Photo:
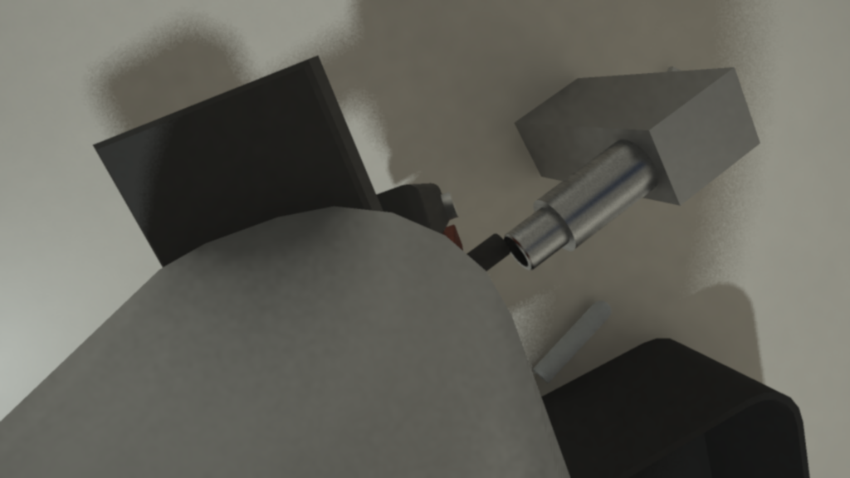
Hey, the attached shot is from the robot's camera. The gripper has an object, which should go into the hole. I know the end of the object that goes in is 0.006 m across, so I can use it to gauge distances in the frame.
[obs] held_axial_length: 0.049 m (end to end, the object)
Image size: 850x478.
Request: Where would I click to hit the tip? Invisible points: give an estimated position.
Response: [502, 243]

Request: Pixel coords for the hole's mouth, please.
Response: [517, 253]

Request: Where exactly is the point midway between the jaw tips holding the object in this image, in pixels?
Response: [428, 291]

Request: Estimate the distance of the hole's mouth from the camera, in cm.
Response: 13.7 cm

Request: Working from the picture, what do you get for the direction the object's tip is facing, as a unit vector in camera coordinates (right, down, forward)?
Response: [0.80, -0.58, 0.17]

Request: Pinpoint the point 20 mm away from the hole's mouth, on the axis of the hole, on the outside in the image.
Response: [446, 306]

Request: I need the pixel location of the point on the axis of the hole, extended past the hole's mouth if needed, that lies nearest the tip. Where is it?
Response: [516, 253]

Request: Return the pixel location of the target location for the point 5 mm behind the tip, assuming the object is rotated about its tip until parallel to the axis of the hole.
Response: [485, 255]

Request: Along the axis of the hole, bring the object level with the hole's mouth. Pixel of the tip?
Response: [502, 243]

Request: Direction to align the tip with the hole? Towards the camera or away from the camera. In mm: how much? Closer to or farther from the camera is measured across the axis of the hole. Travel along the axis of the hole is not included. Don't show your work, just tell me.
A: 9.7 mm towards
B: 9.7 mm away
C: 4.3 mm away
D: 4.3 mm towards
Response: D

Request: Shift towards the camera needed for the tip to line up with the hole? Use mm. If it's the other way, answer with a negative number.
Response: 4.3

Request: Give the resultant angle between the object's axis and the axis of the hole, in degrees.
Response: 0 degrees
